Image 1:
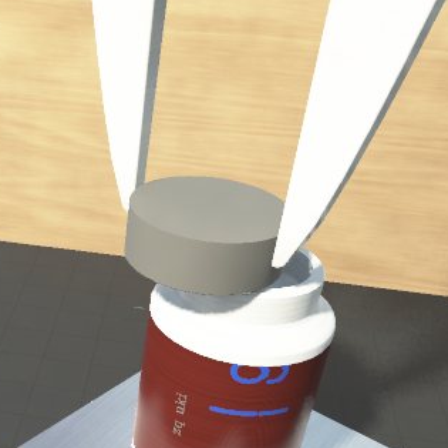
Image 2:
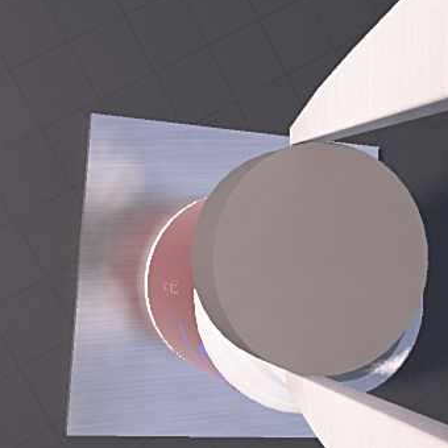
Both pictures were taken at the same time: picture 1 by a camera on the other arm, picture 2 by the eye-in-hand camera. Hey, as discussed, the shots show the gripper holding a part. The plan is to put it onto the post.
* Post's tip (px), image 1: [252, 259]
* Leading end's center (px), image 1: [202, 257]
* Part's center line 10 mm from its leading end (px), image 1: [207, 227]
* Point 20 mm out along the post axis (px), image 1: [264, 201]
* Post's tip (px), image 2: [340, 302]
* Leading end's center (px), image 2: [292, 256]
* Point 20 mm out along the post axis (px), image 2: [382, 310]
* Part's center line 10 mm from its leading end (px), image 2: [310, 257]
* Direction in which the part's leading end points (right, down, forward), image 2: [-0.25, 0.02, 0.97]
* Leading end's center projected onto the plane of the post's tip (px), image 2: [290, 256]
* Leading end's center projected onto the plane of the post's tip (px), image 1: [201, 261]

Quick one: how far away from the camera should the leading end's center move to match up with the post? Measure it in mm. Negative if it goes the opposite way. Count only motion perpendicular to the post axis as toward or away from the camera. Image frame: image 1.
+7.3

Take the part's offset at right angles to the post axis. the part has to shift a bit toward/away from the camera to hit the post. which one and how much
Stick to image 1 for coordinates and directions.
away, 7.3 mm

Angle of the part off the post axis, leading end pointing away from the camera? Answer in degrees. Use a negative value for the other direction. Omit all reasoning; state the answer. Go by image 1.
0
